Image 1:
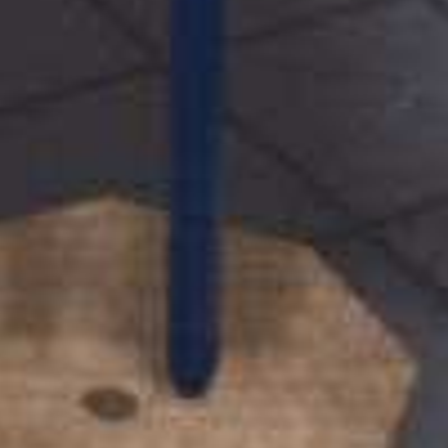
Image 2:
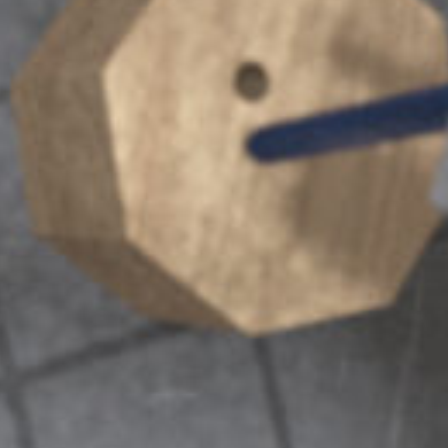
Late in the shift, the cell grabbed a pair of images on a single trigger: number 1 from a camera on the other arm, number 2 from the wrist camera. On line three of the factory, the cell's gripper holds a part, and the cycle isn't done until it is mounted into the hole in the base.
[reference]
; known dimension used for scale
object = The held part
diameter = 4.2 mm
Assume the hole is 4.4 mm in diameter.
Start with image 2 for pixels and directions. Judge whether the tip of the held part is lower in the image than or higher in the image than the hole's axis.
lower
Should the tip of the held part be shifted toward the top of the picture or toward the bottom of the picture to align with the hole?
up
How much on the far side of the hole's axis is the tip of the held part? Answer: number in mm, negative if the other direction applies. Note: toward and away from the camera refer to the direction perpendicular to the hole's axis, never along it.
-1
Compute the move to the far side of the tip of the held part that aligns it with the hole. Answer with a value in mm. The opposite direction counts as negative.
1
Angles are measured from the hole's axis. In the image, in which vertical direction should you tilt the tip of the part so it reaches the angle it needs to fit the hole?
Up
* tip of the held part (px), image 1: (192, 390)
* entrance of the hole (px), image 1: (110, 403)
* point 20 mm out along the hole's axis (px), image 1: (135, 193)
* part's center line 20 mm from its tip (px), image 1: (195, 180)
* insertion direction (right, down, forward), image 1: [-0.05, 0.86, 0.51]
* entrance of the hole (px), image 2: (252, 82)
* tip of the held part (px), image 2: (253, 147)
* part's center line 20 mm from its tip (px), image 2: (362, 124)
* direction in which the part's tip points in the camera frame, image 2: [-0.42, 0.14, 0.90]
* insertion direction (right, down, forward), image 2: [-0.39, 0.05, 0.92]
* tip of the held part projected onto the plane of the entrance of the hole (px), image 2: (252, 147)
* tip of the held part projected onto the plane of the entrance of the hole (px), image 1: (191, 393)
